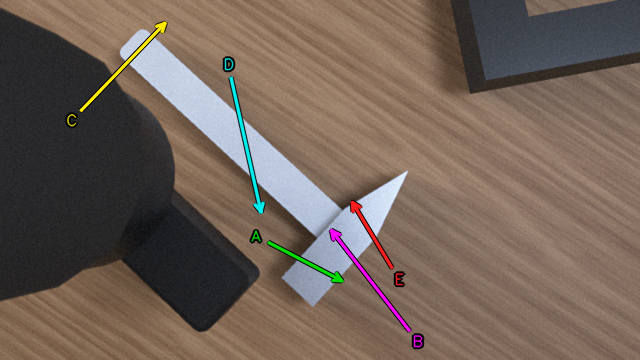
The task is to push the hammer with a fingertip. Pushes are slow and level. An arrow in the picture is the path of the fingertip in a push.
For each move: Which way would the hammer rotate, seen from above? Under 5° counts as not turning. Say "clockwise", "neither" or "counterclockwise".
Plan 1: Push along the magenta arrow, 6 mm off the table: neither
